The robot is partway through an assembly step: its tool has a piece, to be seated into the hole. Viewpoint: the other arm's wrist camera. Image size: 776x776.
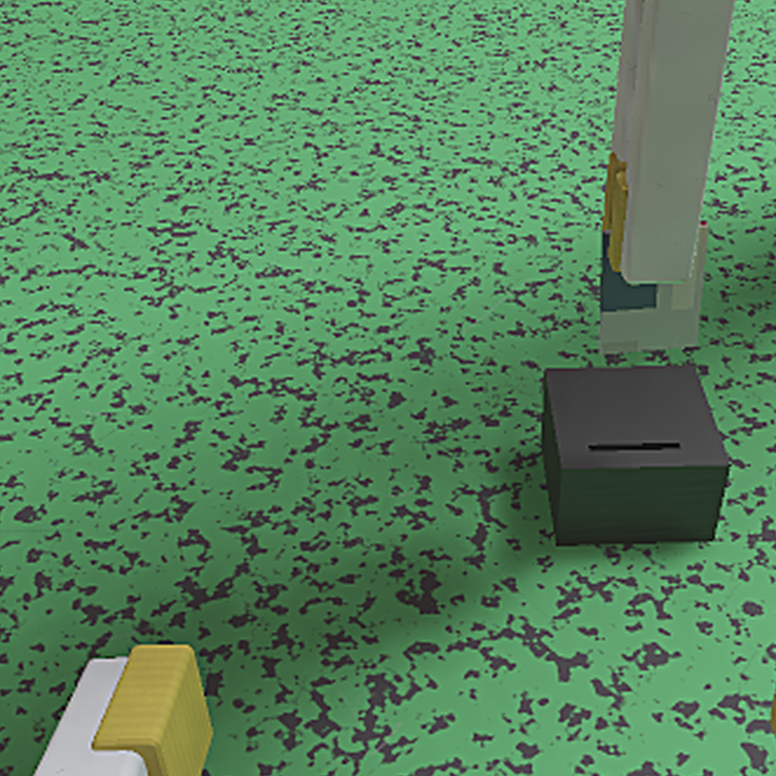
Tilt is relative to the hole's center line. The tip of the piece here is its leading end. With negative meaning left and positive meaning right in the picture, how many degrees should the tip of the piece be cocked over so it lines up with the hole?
-3.7°
